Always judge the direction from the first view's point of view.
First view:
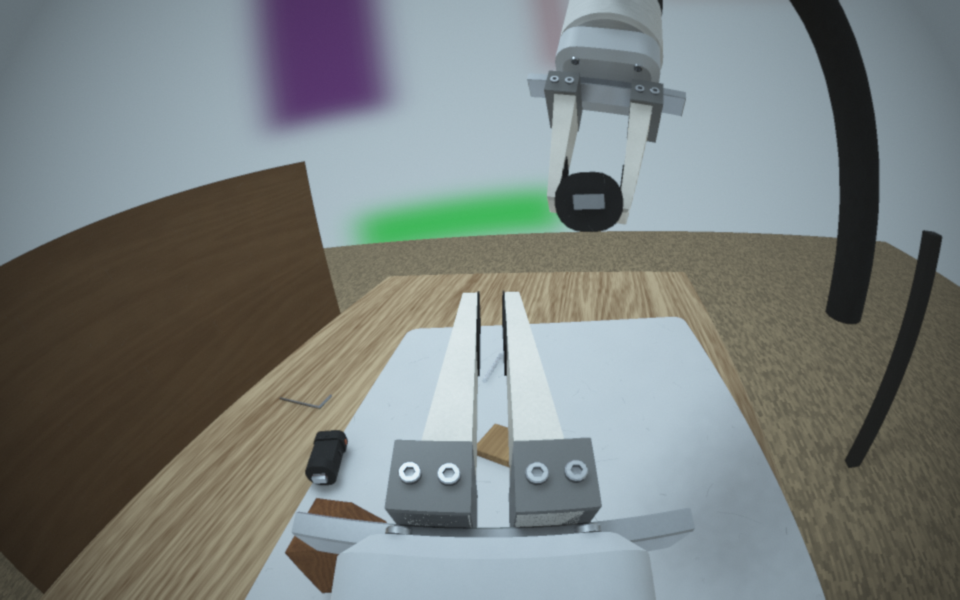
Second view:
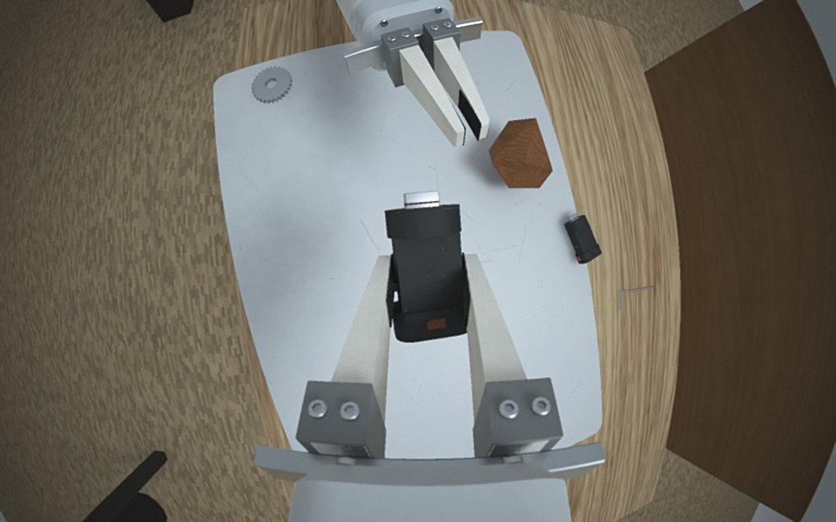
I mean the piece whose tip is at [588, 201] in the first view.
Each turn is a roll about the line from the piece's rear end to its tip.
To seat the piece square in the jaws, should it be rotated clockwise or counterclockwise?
clockwise

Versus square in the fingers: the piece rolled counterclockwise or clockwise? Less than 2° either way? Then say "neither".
counterclockwise
